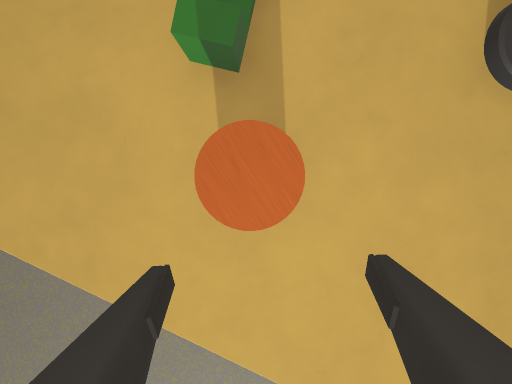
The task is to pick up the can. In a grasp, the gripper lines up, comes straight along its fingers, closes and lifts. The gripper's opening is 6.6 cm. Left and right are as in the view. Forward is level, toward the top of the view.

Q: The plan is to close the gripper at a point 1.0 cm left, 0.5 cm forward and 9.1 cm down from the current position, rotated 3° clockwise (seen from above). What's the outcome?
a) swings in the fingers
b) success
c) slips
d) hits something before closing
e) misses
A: c
